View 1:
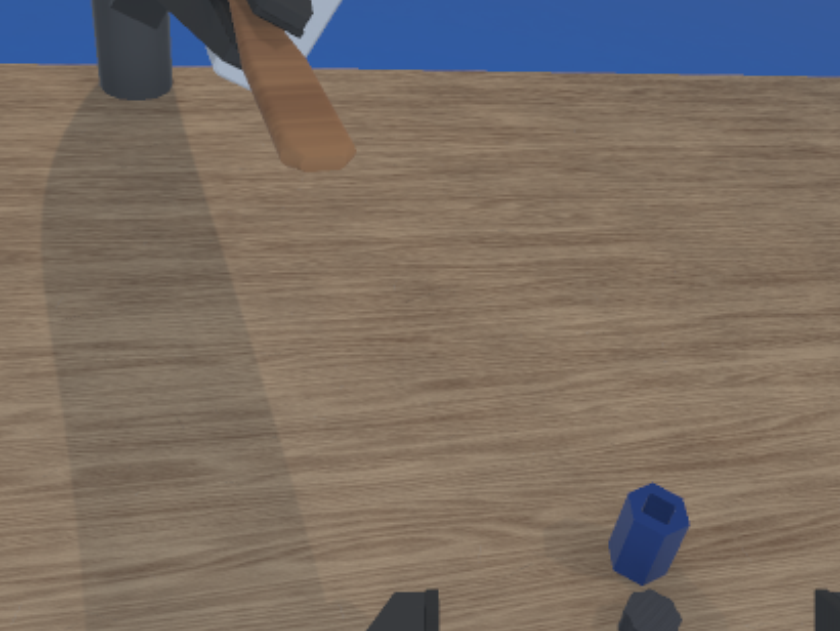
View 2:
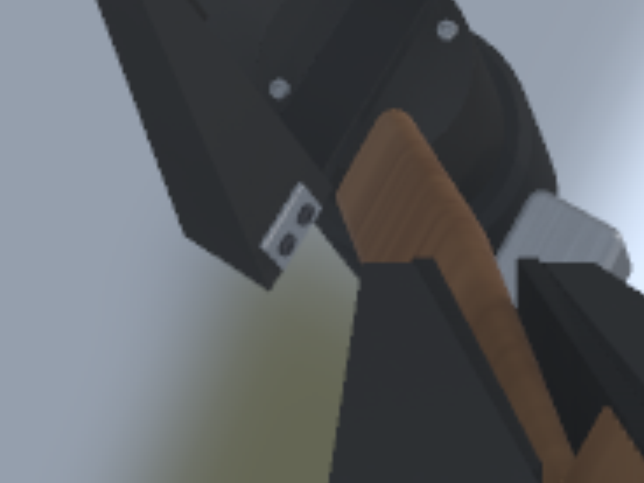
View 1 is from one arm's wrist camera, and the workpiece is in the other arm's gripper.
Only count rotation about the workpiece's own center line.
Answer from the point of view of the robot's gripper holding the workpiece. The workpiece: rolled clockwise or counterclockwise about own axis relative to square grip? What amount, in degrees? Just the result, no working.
clockwise, 29°
